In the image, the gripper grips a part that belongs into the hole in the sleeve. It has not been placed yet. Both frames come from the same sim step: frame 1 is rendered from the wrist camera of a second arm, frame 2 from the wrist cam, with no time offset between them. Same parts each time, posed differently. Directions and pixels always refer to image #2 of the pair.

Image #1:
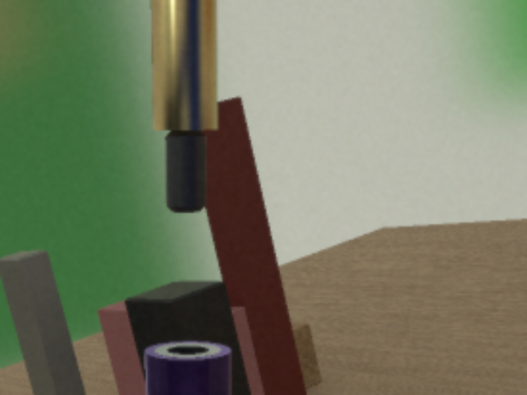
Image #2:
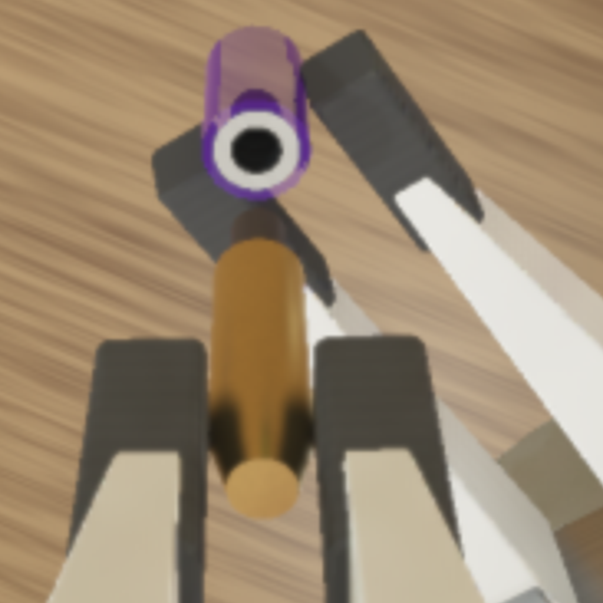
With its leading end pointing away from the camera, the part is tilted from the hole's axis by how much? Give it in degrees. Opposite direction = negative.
0.0
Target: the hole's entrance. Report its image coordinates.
(256, 150)
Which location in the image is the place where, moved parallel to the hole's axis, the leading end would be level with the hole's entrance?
(256, 150)
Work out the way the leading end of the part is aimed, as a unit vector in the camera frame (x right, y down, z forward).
[0.04, -0.43, 0.90]

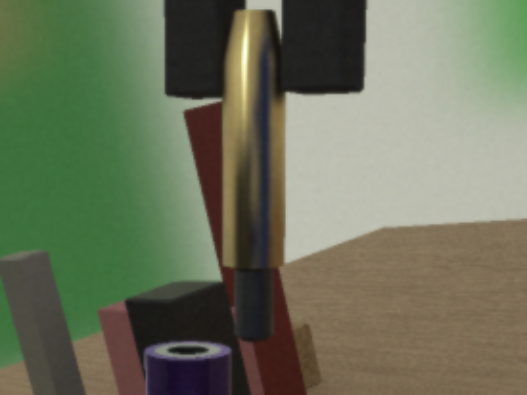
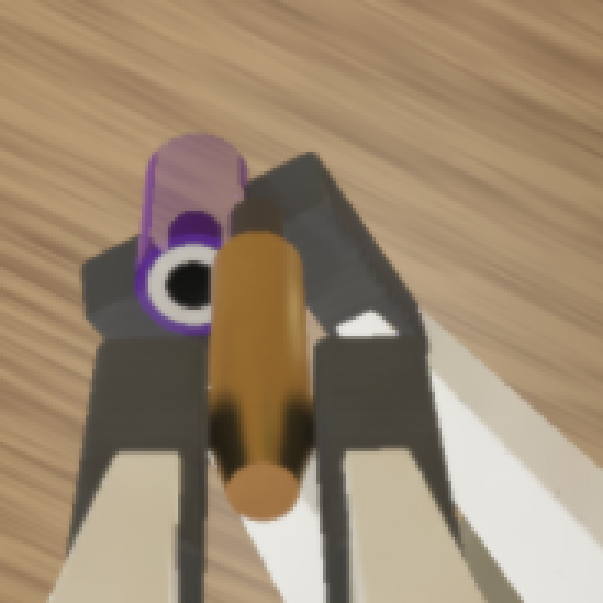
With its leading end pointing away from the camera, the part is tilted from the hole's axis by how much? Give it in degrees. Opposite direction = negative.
0.0
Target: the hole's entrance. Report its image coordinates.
(193, 285)
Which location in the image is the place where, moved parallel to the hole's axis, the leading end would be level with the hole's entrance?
(255, 214)
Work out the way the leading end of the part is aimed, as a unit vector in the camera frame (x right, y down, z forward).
[0.03, -0.46, 0.89]

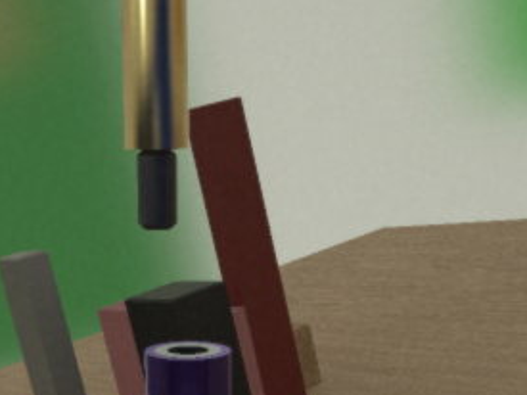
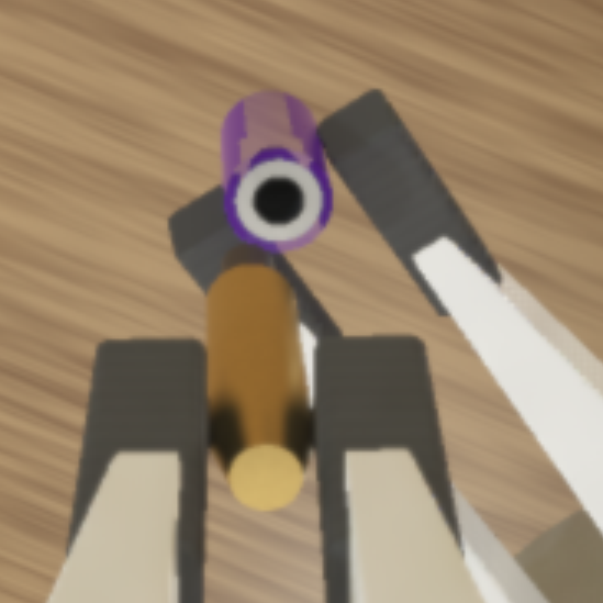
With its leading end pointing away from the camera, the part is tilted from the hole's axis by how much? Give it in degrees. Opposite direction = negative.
0.0
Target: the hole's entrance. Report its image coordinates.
(278, 200)
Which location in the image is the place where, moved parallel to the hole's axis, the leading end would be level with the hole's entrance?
(242, 209)
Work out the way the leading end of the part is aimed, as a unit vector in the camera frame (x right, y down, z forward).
[0.01, -0.32, 0.95]

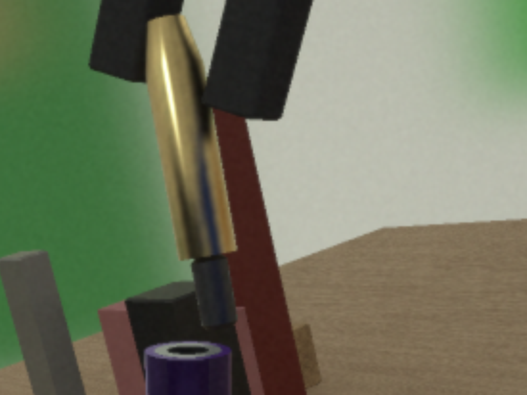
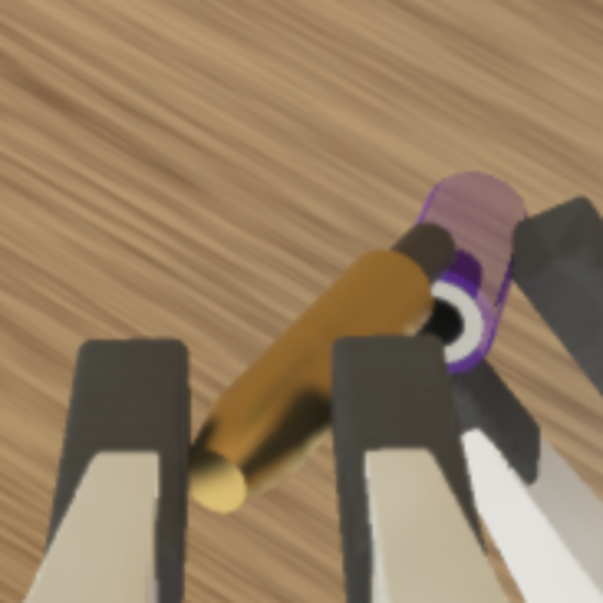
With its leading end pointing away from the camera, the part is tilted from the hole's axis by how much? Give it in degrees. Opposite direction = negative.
-3.3
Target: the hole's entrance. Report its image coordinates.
(436, 322)
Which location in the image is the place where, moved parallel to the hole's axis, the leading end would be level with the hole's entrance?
(436, 237)
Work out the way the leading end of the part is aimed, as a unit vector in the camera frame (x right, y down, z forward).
[0.50, -0.39, 0.77]

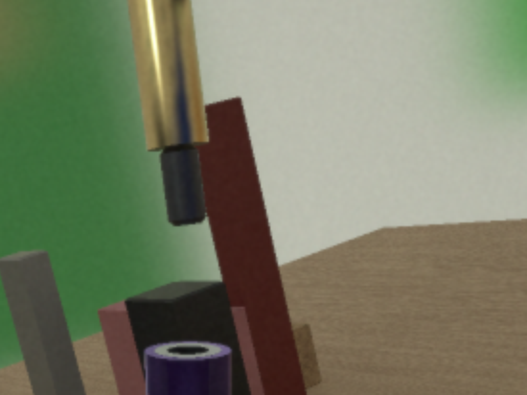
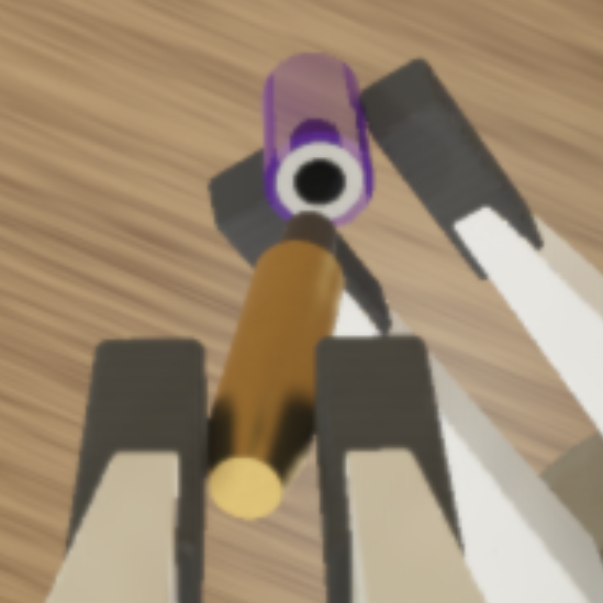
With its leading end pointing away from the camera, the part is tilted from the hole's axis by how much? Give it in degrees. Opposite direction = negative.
+1.5
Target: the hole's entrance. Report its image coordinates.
(319, 182)
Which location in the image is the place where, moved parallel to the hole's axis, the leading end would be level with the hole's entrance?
(305, 158)
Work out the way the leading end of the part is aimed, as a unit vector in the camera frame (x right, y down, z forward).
[0.19, -0.42, 0.89]

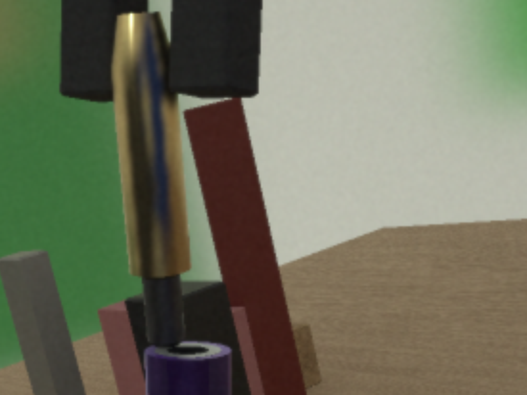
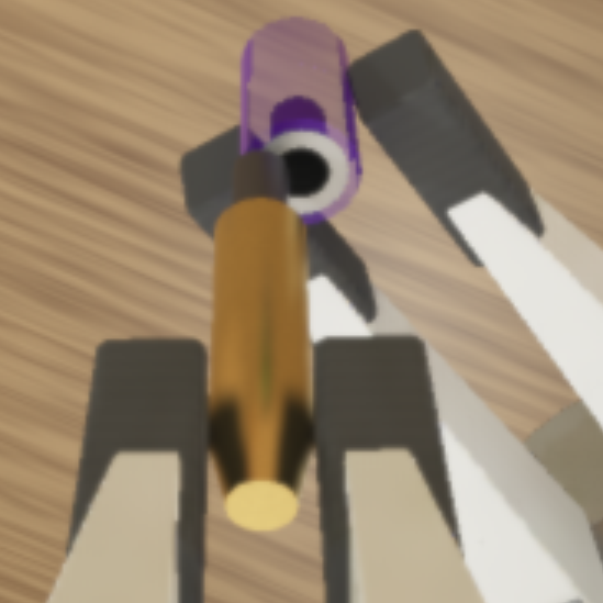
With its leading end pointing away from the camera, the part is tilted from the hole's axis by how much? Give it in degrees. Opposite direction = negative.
-6.5
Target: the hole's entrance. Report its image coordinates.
(300, 172)
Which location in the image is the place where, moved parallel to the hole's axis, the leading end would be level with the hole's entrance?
(260, 165)
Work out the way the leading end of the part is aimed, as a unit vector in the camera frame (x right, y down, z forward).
[0.04, -0.60, 0.80]
